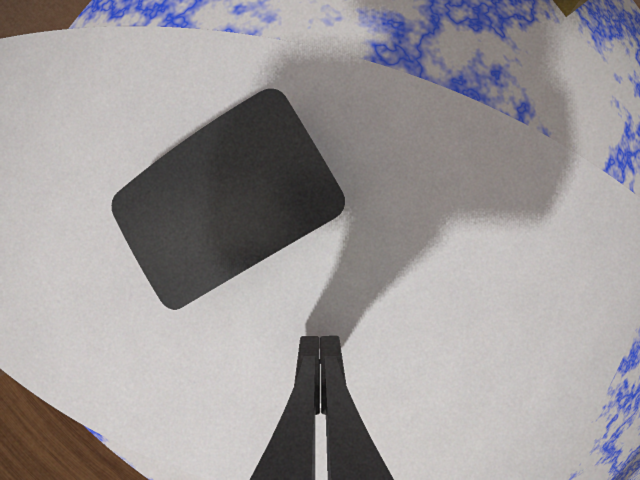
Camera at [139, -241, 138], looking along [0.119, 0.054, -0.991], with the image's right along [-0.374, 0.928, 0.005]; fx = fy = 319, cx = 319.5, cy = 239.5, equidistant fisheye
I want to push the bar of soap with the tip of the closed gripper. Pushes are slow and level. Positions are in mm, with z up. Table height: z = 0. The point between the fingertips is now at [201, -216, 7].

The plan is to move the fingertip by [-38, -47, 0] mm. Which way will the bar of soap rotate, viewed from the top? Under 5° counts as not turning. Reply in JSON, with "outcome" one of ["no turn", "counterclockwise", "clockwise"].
{"outcome": "no turn"}
